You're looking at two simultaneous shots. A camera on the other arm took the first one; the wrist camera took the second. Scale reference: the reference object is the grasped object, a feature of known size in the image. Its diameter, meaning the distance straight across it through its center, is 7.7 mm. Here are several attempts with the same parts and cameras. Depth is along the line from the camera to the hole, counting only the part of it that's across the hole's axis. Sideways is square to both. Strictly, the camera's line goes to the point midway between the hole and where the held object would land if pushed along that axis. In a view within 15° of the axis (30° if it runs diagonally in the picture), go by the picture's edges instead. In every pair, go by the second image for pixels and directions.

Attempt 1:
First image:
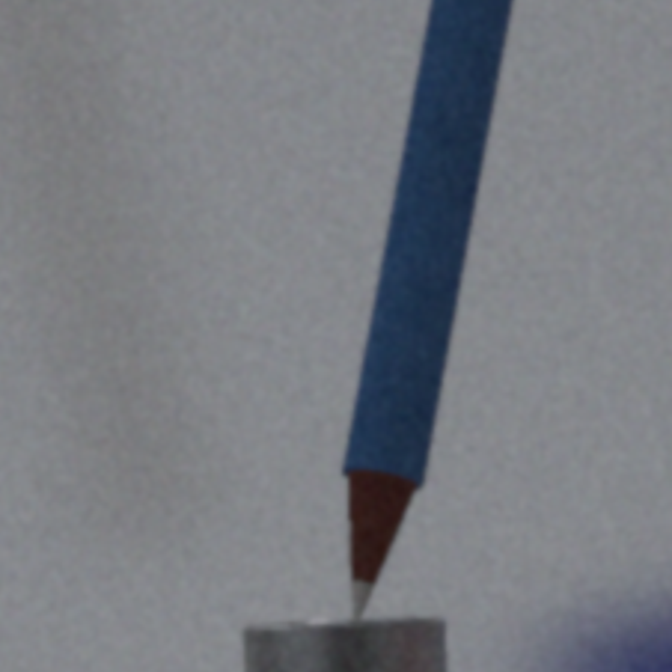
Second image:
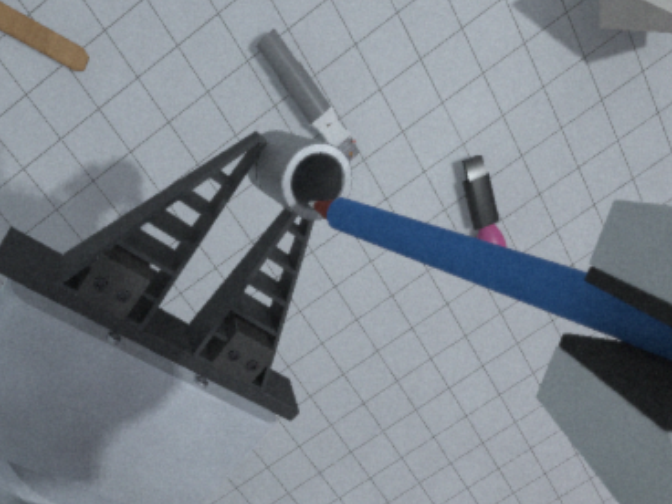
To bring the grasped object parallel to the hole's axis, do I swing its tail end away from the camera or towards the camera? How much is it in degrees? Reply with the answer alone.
14° towards
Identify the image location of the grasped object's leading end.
(309, 203)
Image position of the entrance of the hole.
(318, 182)
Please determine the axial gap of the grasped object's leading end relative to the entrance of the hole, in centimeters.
0.03

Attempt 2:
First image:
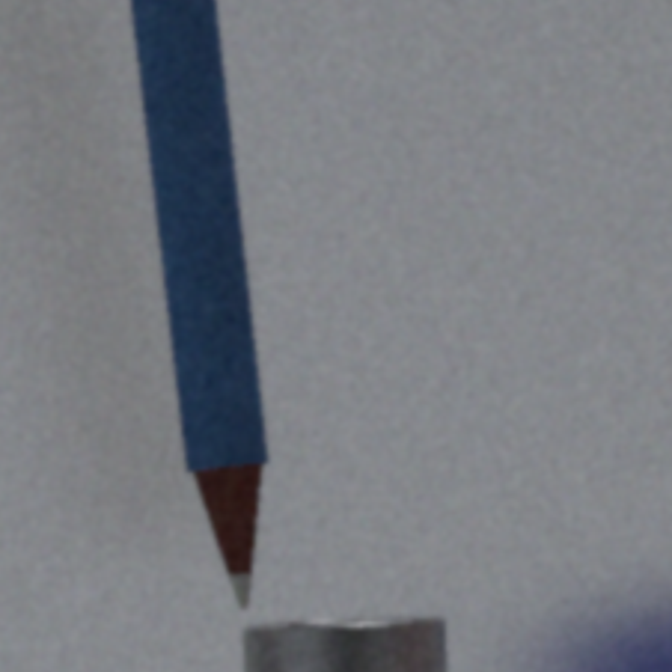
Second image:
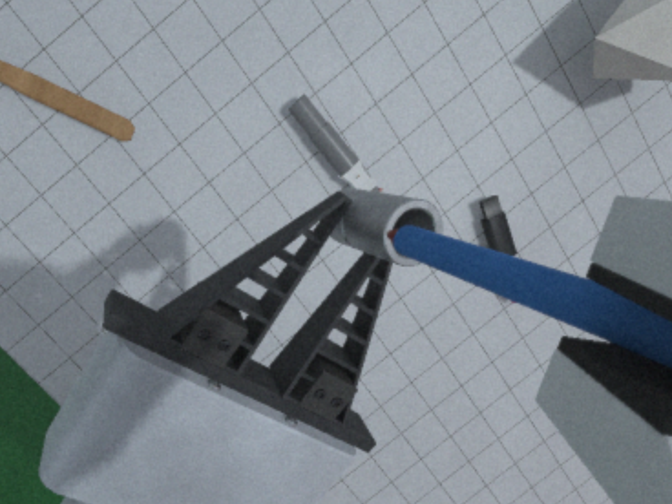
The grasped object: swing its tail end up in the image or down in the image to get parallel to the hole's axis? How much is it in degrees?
2° up
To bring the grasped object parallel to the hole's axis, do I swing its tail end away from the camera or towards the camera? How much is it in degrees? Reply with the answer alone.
4° away
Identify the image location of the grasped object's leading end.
(385, 232)
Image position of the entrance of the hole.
(414, 233)
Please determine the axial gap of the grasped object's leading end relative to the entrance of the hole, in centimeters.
0.16

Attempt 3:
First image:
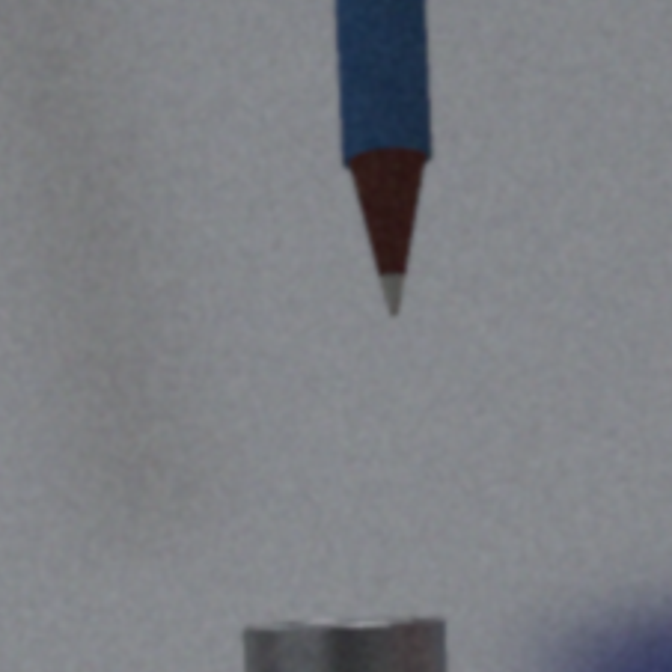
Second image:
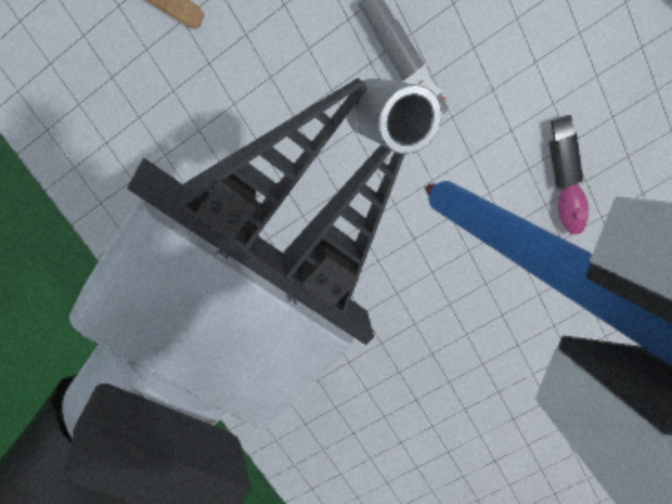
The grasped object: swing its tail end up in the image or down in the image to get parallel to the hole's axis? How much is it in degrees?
0°
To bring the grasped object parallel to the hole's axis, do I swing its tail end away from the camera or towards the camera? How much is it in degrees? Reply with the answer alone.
0°
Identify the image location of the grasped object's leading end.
(424, 185)
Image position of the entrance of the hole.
(410, 120)
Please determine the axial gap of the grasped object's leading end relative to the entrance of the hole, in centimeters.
2.60

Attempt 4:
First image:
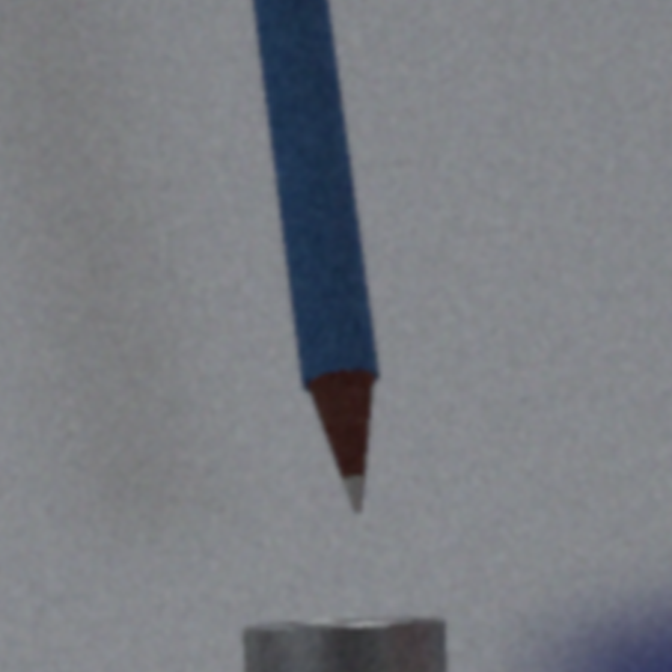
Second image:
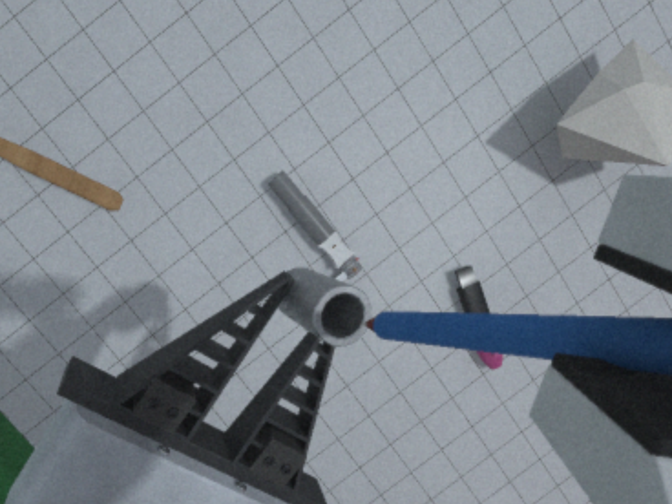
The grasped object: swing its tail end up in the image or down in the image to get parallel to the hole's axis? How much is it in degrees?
10° down
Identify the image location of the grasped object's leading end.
(364, 323)
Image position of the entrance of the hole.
(343, 316)
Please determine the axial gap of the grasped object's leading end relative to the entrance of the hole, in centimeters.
1.03
